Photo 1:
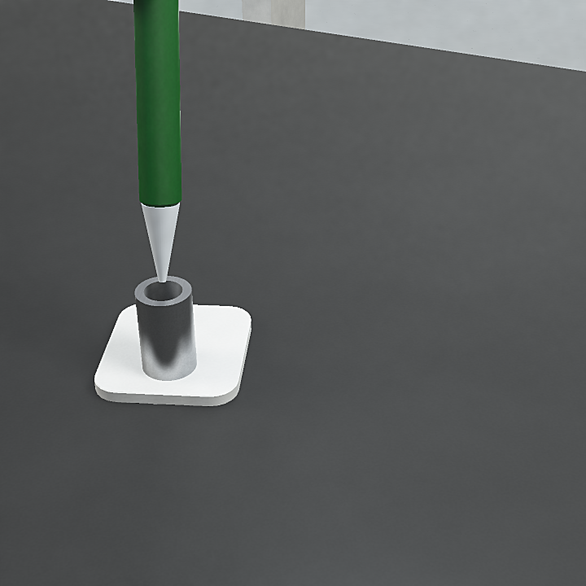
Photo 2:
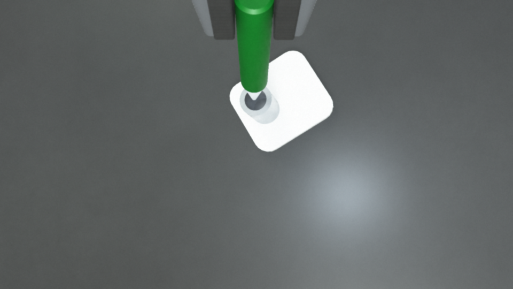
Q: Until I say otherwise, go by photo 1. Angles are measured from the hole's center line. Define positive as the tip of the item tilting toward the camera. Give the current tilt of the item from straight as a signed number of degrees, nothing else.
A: 13.1
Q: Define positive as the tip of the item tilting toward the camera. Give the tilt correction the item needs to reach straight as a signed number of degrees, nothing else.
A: -13.1
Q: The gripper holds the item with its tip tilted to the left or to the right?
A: The tip is tilted to the left.
